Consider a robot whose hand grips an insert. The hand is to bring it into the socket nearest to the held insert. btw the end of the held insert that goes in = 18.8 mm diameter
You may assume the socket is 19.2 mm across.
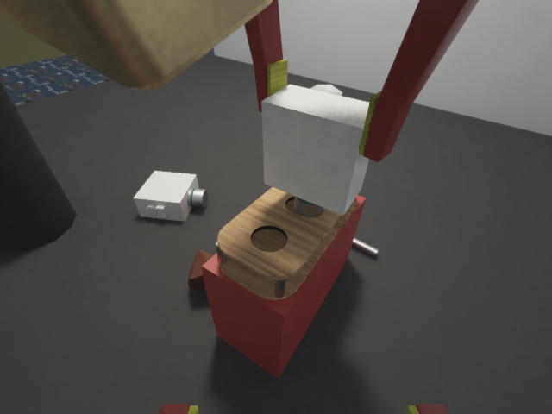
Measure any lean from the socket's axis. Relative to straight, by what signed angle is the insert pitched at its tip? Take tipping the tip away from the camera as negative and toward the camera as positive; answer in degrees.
-5°
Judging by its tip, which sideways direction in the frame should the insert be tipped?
Left
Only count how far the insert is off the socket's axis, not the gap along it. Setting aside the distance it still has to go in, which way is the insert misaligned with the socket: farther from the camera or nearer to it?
Nearer
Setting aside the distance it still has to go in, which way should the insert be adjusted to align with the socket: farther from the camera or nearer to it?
Farther
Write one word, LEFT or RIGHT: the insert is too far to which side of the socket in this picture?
RIGHT
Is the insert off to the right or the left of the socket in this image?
The right
